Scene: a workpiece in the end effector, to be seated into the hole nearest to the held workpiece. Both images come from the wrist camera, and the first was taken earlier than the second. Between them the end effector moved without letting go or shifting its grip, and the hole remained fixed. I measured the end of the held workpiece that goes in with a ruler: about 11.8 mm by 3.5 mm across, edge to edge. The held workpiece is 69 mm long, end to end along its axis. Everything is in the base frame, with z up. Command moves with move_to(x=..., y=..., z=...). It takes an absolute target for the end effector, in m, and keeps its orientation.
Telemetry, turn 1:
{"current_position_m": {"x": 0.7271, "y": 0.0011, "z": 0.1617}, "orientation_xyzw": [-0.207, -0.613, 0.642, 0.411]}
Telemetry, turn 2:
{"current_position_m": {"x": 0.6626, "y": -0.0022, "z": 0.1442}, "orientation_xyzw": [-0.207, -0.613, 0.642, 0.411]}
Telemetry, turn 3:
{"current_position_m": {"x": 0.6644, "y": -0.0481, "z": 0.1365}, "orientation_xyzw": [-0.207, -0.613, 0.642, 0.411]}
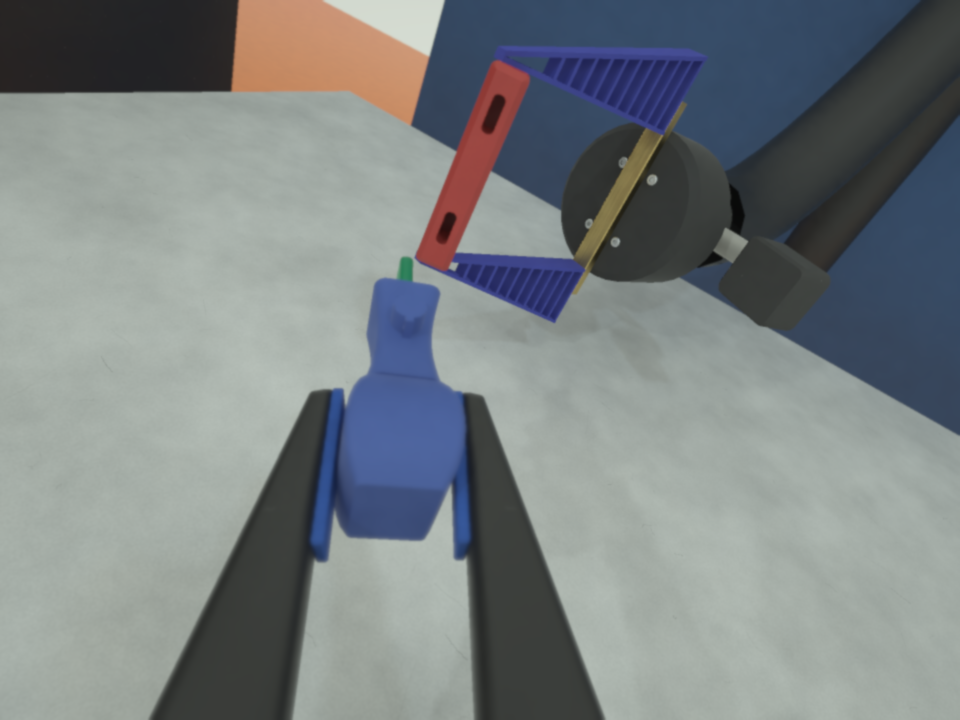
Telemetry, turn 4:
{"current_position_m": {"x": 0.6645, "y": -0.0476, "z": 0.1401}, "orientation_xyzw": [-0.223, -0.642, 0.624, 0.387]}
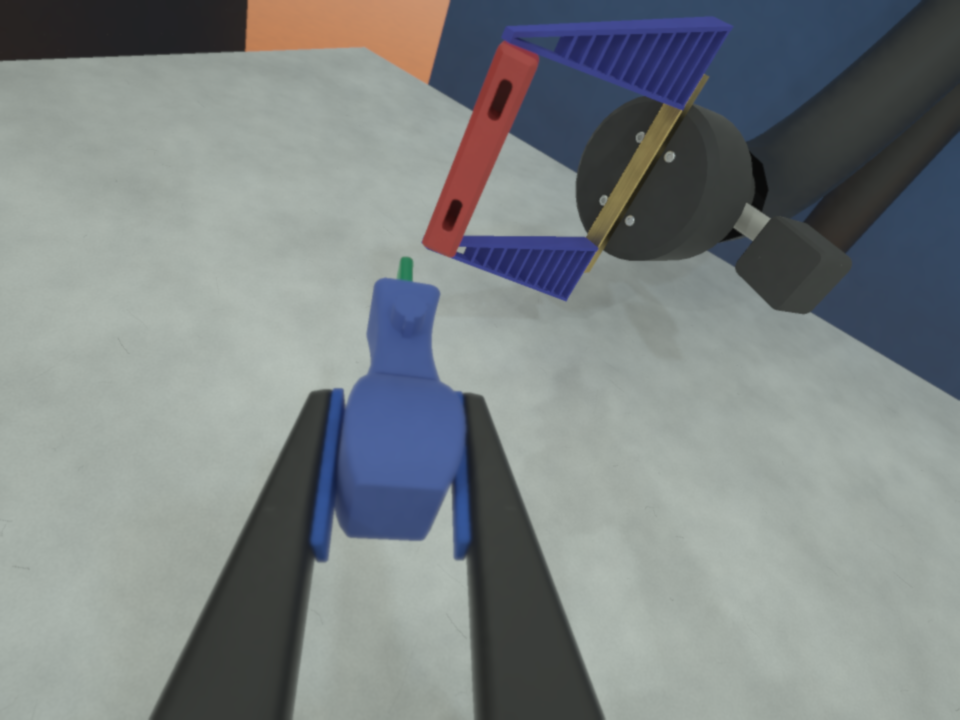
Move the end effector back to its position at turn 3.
move_to(x=0.6644, y=-0.0481, z=0.1365)
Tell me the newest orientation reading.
[-0.223, -0.642, 0.624, 0.387]
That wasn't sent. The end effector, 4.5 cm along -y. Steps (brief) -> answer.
Now at {"x": 0.6645, "y": -0.0476, "z": 0.1401}
Move by {"x": 0.0000, "y": -0.0450, "z": 0.0000}
x: 0.6645 + 0.0000 = 0.6645
y: -0.0476 - 0.0450 = -0.0926
z: 0.1401 + 0.0000 = 0.1401
Final answer: move_to(x=0.6645, y=-0.0926, z=0.1401)
